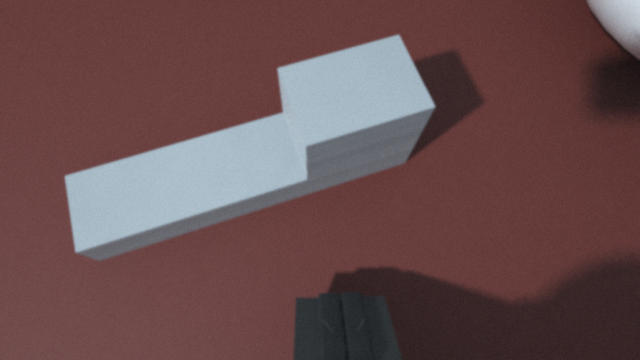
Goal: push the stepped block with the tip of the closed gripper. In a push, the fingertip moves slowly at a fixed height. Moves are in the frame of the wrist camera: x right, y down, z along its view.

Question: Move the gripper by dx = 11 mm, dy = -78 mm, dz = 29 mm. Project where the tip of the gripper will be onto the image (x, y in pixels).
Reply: (361, 118)

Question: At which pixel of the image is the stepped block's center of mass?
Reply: (282, 148)

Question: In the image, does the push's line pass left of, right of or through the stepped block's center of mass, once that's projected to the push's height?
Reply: Right of it

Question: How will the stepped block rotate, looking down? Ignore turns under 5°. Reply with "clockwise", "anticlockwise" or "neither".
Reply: anticlockwise
